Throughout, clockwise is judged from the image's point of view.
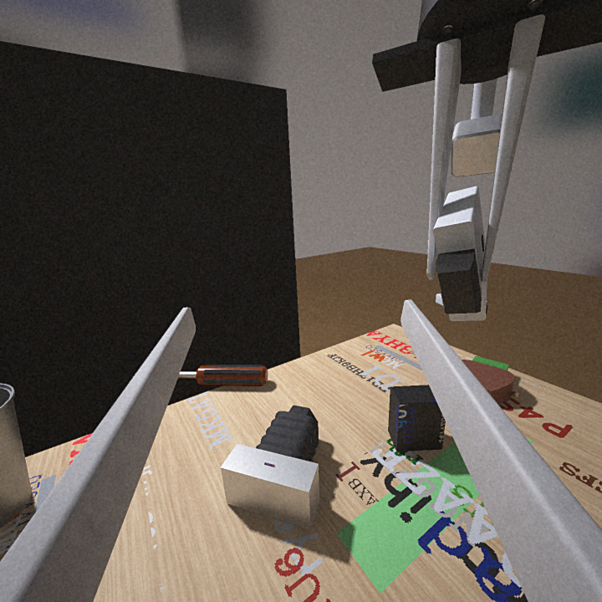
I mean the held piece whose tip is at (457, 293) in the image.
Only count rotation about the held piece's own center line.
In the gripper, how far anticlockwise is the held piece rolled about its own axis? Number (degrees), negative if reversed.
12.3

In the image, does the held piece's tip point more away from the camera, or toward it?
Toward

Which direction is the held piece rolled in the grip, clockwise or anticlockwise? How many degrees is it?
Anticlockwise, 12.3°
